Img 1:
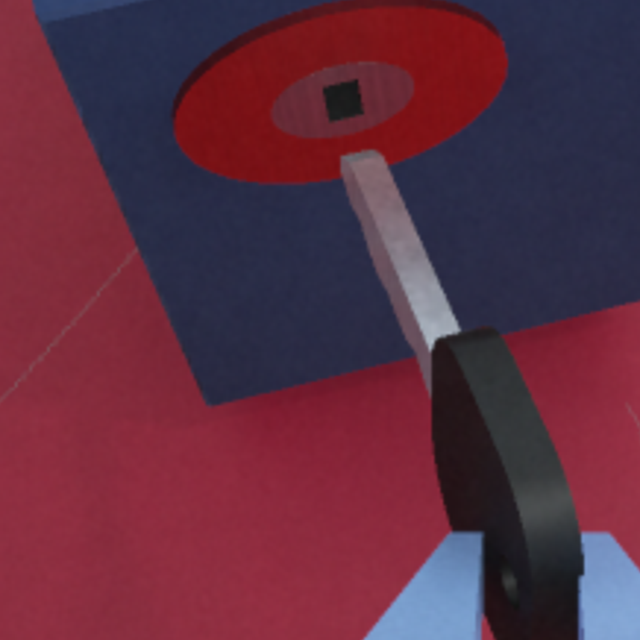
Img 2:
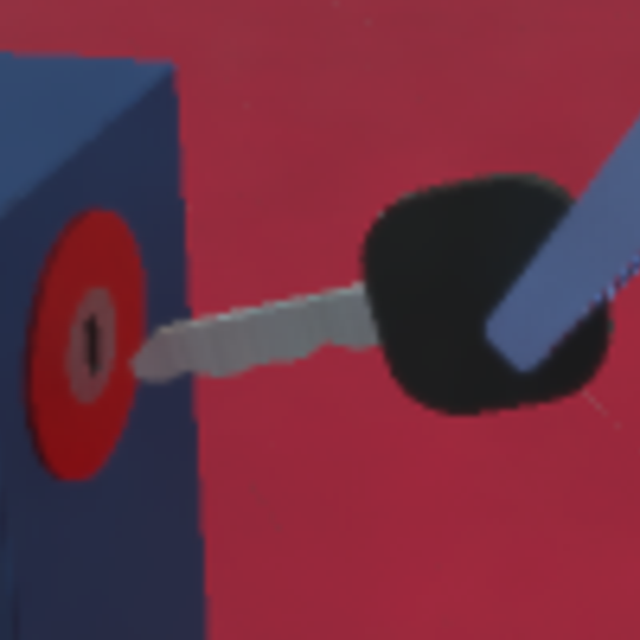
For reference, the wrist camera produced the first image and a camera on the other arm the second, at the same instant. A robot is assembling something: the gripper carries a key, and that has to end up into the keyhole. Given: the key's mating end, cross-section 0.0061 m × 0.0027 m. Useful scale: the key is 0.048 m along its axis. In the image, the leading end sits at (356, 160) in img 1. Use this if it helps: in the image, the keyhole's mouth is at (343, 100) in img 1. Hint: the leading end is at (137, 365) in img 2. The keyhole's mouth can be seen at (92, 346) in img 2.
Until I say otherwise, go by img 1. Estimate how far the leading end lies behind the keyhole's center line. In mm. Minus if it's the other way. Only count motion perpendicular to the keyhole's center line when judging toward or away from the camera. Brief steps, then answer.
Img 1: leading end at (356, 160), keyhole at (343, 100)
Img 2: leading end at (137, 365), keyhole at (92, 346)
Let g be the gap along the axis, d the offset away from img 1's camera, and s the offset to the right in img 1
s ≈ -0.2 mm
In img 1 it looks 5.1 mm out along the axis: 0.88 g + 0.47 d = 5.1
In img 2 it looks 1.4 mm across the axis (down is positive): 0.86 d - 0.51 s = 1.4
Solving: g = 5.0 mm, d = 1.5 mm
So: 1.5
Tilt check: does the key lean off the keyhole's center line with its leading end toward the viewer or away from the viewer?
away
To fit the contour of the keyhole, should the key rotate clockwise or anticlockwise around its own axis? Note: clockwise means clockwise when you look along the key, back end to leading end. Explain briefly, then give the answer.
Across its leading end, its midline runs from (340, 164) to (372, 157)
Matched to the keyhole, that would run from (340, 166) to (372, 155)
So it's rolled about 8° clockwise
So: anticlockwise
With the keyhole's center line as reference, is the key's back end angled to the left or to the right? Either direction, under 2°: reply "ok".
right
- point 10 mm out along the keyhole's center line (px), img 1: (370, 206)
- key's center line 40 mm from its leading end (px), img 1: (519, 538)
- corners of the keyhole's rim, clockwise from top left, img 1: (321, 86), (357, 78), (363, 114), (329, 122)
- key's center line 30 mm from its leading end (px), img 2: (420, 307)
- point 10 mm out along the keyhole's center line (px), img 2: (184, 357)
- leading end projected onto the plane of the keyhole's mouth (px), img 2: (93, 359)
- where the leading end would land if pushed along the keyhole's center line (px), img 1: (343, 109)
